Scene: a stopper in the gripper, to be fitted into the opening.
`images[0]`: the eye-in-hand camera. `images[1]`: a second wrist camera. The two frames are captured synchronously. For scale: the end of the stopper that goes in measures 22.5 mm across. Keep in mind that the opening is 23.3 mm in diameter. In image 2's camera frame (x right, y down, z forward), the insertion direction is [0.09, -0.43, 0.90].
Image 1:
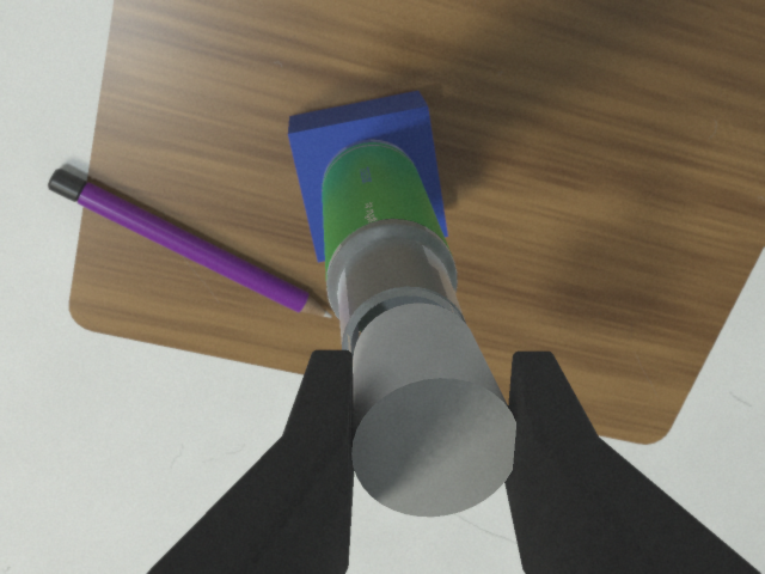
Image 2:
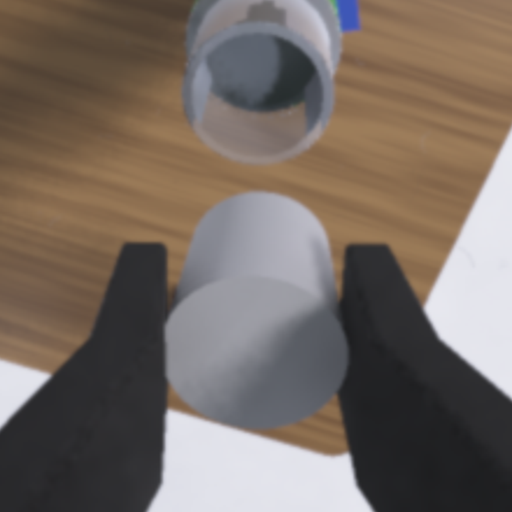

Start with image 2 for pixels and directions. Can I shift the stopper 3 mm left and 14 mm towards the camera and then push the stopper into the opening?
Yes. It's already straight, so go ahead.
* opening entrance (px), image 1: [405, 345]
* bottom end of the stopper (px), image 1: [415, 358]
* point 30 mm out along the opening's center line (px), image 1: [424, 427]
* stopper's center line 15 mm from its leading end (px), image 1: [426, 408]
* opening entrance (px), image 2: [257, 96]
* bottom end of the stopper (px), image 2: [259, 253]
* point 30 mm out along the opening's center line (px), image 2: [249, 168]
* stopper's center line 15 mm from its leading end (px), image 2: [256, 308]
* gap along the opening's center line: 30 mm
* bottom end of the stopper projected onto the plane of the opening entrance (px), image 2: [265, 170]
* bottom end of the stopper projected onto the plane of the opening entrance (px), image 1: [397, 284]
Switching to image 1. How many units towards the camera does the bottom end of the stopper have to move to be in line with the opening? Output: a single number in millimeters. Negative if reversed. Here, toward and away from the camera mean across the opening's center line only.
-14
